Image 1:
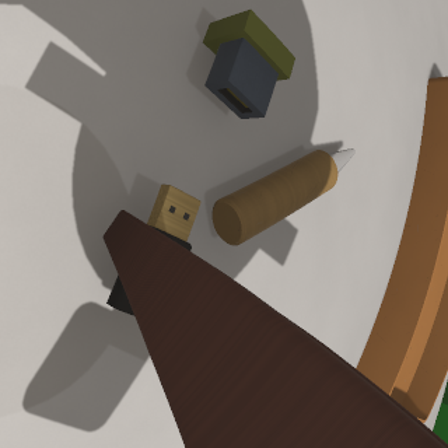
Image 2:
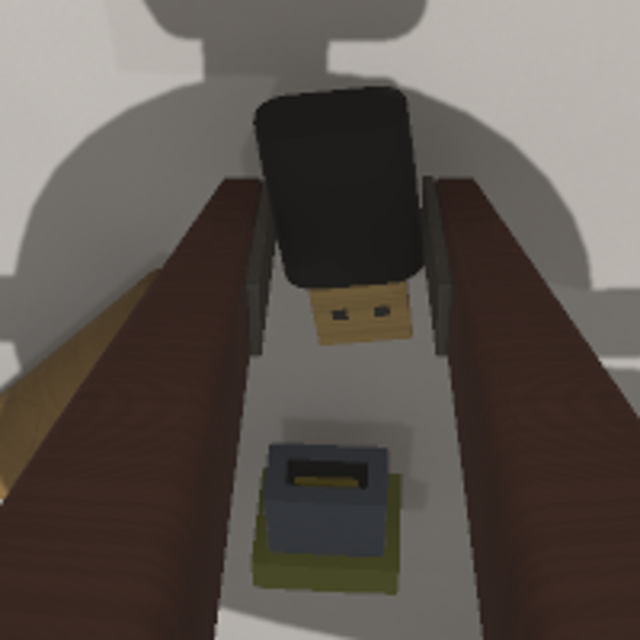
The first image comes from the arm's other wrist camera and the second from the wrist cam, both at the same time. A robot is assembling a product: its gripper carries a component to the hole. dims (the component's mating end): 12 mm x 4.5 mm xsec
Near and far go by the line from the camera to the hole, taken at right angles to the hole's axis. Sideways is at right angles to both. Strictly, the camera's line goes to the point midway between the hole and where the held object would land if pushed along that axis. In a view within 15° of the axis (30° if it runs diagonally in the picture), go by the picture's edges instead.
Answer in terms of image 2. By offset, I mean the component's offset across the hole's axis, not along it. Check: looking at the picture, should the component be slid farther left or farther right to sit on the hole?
Farther left

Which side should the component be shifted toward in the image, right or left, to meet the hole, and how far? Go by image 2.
Left, 5.3 mm

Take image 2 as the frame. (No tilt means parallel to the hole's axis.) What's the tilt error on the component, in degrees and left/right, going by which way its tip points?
7° right
